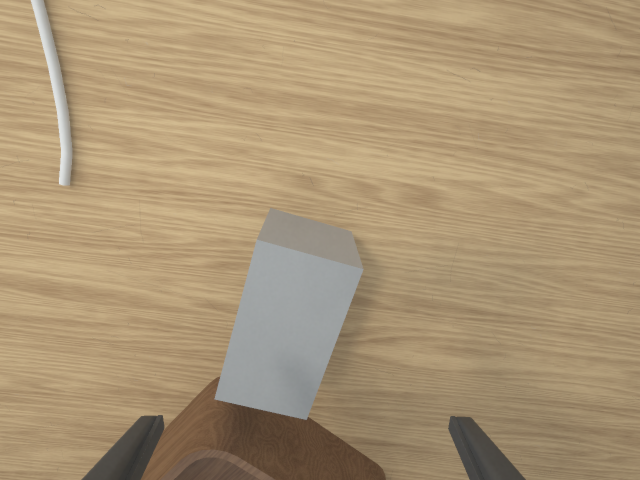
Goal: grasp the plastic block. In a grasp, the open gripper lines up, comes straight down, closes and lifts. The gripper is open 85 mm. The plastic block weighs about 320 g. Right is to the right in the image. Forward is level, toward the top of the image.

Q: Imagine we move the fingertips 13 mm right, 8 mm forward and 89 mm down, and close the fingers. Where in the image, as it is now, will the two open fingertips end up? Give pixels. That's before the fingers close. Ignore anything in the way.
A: [252, 271] and [415, 273]

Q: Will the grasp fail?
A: Yes

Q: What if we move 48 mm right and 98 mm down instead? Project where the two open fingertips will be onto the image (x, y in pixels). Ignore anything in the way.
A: [319, 276] and [472, 278]

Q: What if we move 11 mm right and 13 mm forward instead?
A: [195, 384] and [490, 386]

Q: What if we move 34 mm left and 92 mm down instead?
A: [166, 283] and [326, 285]

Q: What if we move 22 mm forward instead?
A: [152, 359] and [458, 361]

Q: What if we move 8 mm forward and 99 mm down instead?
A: [231, 263] and [387, 265]

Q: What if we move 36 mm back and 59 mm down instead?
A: [221, 380] and [397, 381]

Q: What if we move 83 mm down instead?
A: [226, 290] and [392, 292]
